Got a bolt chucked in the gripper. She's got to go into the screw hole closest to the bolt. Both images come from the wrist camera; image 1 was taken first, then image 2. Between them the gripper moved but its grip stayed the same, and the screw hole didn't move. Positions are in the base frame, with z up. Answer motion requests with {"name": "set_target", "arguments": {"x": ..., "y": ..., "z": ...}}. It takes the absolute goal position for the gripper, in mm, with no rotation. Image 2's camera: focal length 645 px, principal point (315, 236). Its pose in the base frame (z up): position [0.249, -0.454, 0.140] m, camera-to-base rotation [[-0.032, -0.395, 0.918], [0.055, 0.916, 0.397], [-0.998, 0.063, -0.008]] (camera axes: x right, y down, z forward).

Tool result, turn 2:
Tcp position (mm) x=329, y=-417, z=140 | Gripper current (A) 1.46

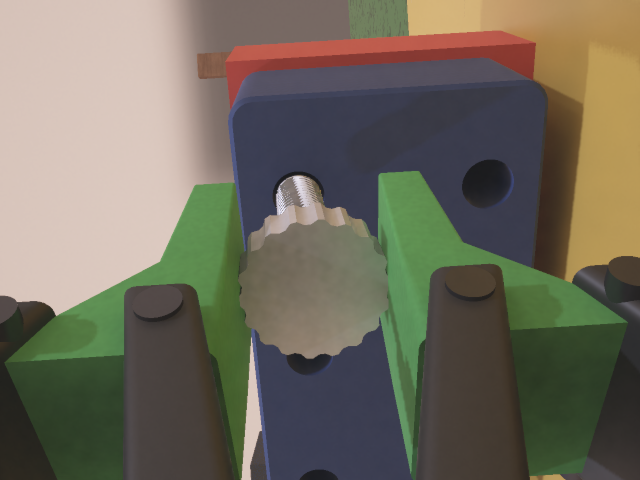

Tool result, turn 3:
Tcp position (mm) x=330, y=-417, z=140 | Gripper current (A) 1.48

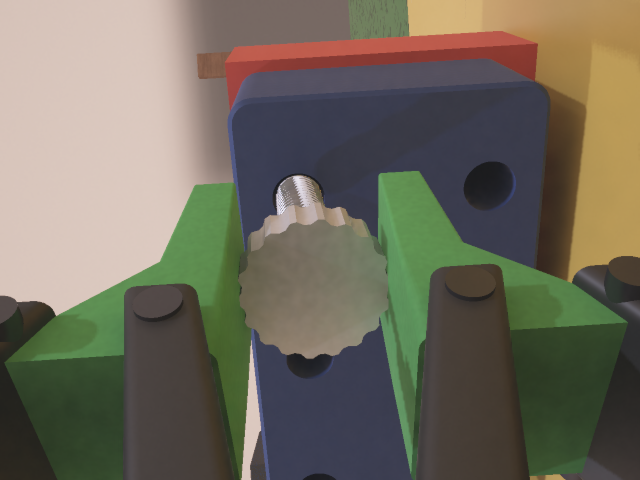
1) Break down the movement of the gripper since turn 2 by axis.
x=1, y=0, z=0
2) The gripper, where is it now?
x=330, y=-417, z=140
